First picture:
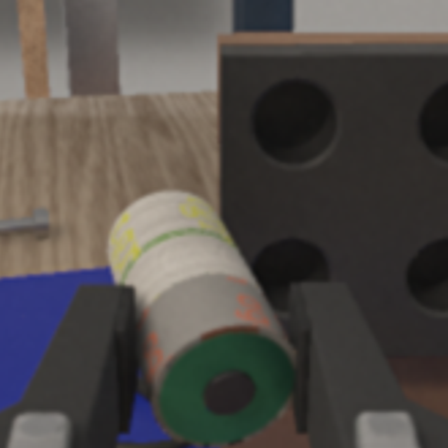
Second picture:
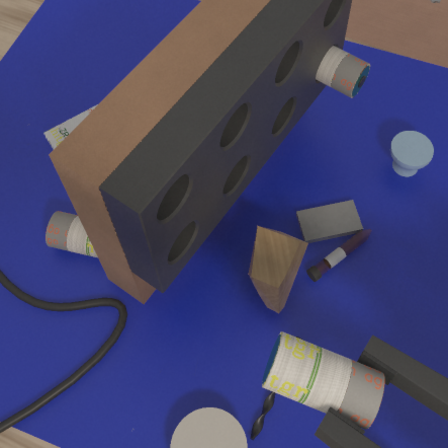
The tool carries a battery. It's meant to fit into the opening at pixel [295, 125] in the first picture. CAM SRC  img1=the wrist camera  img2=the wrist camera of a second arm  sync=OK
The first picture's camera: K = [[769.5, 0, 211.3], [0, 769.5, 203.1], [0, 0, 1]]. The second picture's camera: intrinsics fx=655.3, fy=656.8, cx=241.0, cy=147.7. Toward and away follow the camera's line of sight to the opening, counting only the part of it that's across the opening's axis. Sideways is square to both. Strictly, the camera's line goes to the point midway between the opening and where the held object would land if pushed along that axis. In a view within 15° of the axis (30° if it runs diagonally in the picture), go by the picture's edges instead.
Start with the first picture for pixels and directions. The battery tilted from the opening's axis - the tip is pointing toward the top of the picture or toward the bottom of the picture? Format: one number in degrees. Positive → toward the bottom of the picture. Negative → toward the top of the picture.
-9
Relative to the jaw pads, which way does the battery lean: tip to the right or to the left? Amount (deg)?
Left, 15 deg
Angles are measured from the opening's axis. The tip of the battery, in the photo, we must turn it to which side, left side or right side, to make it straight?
right
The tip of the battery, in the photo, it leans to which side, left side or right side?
left
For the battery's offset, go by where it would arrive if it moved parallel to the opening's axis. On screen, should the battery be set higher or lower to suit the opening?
higher
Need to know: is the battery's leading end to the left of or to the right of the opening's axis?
Left
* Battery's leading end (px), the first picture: [165, 243]
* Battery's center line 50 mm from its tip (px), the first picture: [228, 390]
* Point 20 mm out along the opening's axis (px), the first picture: [302, 139]
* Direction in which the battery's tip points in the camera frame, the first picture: [-0.26, -0.45, 0.86]
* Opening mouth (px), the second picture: [175, 198]
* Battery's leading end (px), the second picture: [271, 358]
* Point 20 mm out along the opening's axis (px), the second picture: [206, 218]
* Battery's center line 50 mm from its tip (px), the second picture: [374, 400]
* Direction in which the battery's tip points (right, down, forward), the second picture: [-0.93, -0.36, 0.05]
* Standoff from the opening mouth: 84 mm
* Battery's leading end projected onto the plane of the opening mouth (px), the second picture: [130, 260]
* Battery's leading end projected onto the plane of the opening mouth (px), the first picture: [180, 148]
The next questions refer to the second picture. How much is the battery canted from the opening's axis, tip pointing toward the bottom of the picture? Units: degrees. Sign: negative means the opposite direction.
12
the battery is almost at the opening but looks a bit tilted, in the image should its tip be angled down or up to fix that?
its tip should be angled up.
